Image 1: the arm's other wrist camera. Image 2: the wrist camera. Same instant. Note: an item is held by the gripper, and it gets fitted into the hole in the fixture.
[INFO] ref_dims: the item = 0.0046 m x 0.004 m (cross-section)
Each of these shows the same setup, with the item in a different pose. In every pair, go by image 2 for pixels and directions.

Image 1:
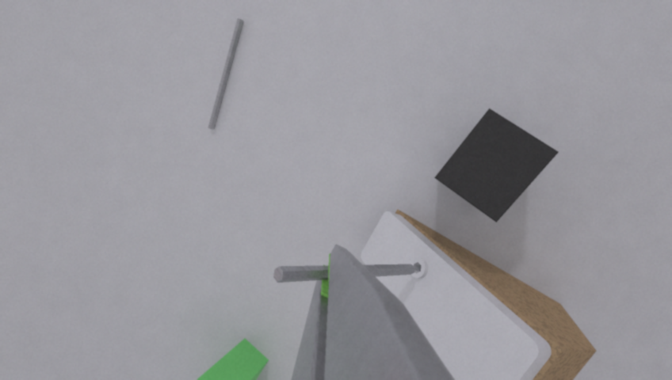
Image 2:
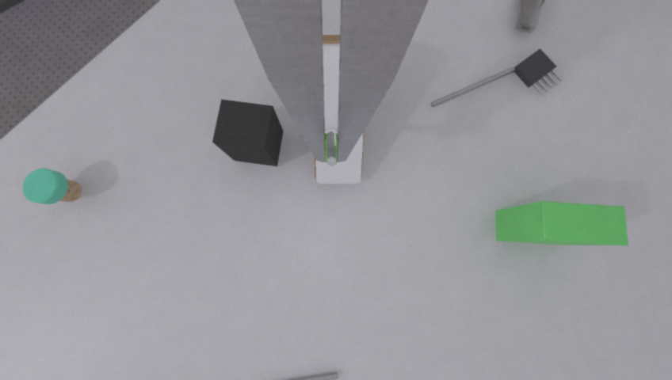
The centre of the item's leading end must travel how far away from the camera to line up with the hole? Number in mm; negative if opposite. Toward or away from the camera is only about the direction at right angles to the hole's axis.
2.9
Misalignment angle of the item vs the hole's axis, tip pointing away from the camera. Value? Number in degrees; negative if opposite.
14
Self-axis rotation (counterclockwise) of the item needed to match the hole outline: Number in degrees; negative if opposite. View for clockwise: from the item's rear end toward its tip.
0
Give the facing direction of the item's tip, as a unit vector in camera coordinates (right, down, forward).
[-0.01, -0.29, 0.96]

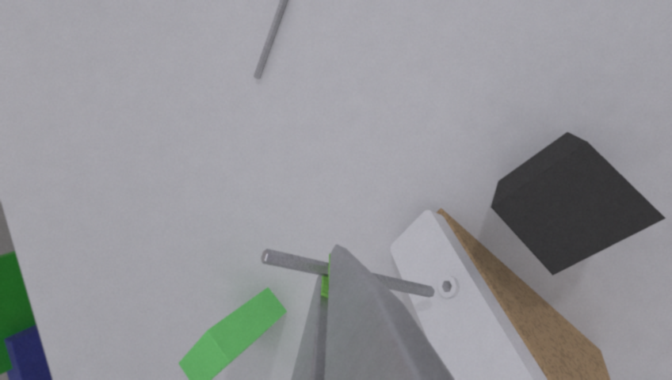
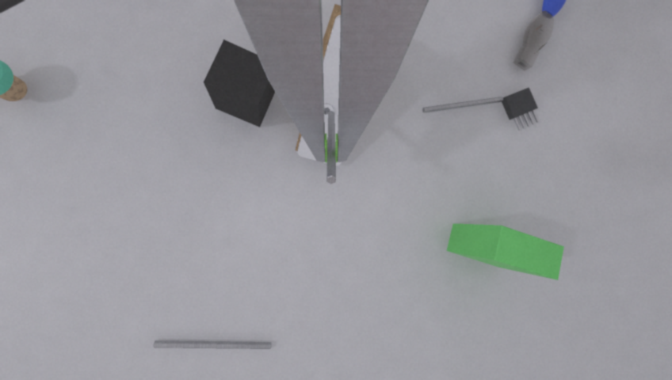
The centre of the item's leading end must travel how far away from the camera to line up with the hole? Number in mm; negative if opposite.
2.2
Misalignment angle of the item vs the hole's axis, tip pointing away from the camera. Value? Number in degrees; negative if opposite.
0
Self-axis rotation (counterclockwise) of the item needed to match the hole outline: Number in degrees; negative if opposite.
-10
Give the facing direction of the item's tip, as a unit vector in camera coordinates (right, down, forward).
[0.00, -0.56, 0.83]

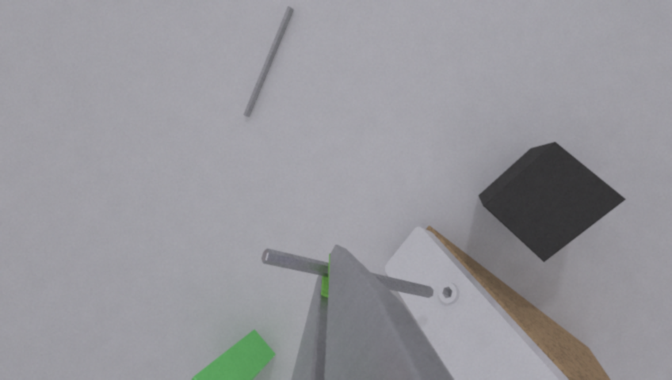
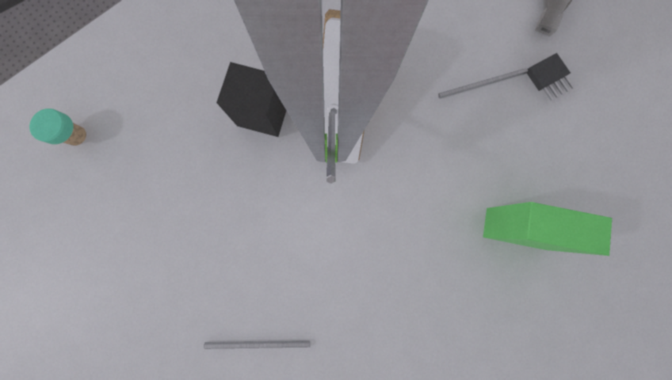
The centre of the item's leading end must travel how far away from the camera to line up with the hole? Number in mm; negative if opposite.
4.4
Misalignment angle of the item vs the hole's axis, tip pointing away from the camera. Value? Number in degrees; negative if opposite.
0
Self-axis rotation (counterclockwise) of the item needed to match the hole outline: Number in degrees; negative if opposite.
-6
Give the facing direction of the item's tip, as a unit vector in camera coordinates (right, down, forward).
[0.01, -0.56, 0.83]

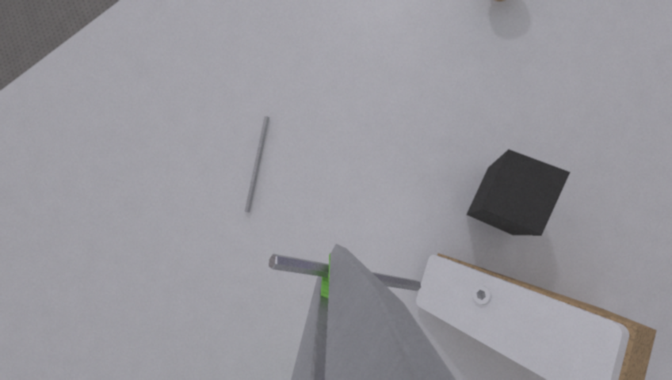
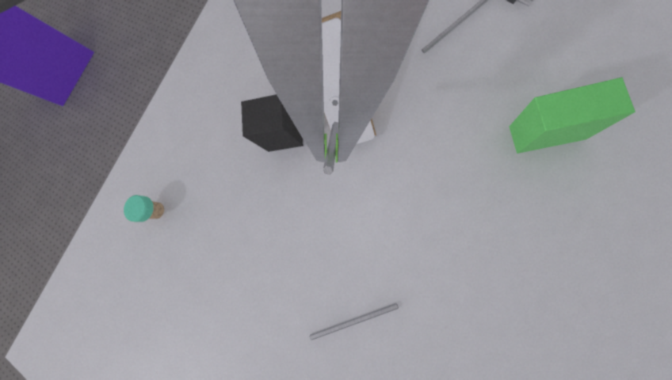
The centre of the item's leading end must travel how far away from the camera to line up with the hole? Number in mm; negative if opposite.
1.6
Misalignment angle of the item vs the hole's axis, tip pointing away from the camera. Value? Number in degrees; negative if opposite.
5
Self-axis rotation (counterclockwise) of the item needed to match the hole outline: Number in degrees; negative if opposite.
-1
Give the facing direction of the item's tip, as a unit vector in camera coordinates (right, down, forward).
[0.06, -0.42, 0.90]

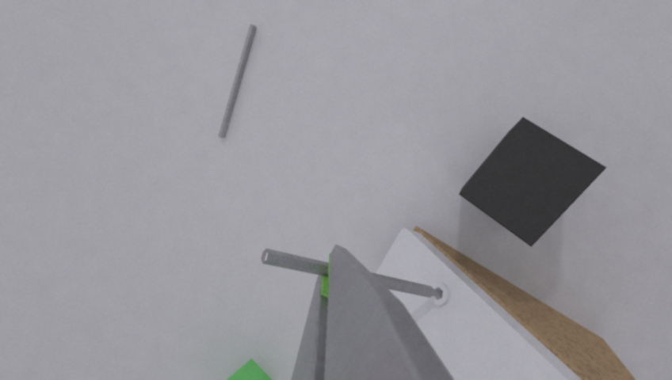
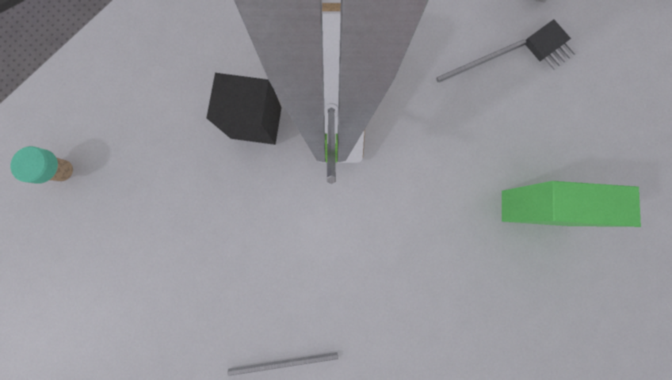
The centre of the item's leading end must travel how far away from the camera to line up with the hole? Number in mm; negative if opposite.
0.0
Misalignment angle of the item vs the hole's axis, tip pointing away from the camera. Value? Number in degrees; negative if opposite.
0
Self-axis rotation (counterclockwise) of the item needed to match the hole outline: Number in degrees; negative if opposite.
0
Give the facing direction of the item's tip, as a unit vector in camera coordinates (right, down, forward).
[0.00, -0.56, 0.83]

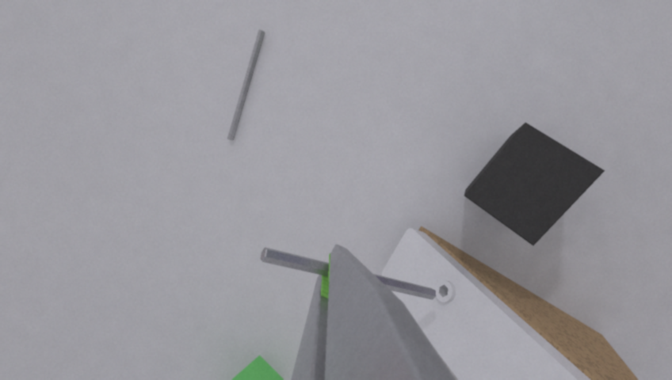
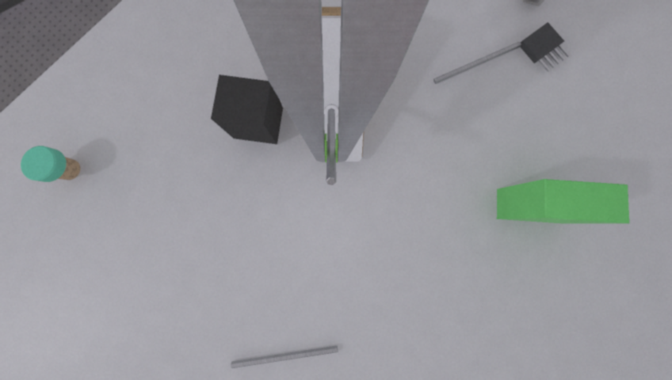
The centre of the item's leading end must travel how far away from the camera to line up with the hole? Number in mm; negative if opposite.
4.4
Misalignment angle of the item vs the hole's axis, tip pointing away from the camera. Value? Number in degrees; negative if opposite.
-2
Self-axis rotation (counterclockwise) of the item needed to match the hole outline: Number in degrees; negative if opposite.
-18
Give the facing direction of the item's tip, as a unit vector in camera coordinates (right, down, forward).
[0.00, -0.58, 0.81]
